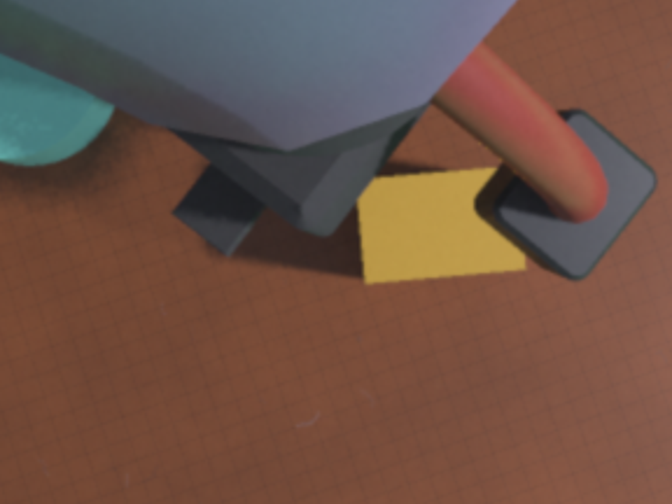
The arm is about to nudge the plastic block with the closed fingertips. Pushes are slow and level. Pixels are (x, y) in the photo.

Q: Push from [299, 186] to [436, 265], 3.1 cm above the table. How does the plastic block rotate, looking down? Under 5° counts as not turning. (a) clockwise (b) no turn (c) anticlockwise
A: c
